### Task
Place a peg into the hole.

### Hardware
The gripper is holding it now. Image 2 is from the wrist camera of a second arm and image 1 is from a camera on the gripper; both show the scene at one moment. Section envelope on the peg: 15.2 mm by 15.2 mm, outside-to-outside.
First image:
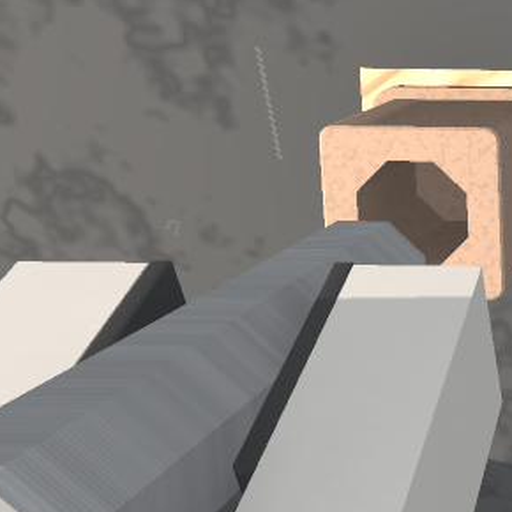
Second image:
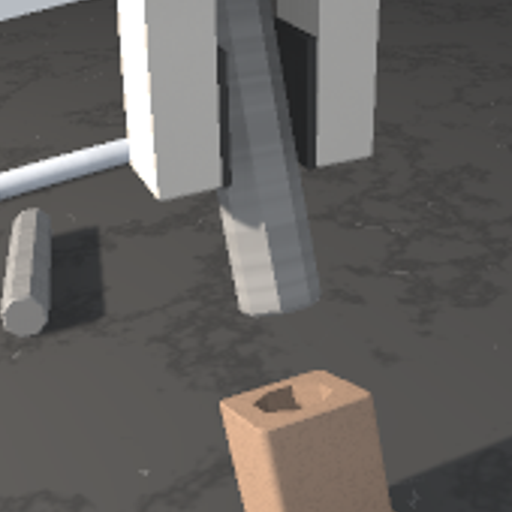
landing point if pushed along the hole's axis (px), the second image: (299, 401)
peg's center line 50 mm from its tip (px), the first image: (174, 424)
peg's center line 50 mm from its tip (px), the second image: (236, 57)
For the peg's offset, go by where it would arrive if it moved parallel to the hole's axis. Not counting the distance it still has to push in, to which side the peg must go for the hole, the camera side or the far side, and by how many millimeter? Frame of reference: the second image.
To the far side, 3.4 mm.
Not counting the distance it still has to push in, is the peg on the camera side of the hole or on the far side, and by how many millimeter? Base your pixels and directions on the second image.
On the camera side, 3.4 mm.
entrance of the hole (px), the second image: (292, 397)
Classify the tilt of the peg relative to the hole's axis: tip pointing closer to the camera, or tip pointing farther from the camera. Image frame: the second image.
closer
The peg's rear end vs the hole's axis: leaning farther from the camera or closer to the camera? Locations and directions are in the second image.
farther
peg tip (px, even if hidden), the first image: (367, 278)
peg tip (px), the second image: (281, 307)
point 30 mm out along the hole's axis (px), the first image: (338, 272)
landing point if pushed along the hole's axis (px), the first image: (413, 239)
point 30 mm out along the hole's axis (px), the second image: (266, 257)
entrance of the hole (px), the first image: (412, 214)
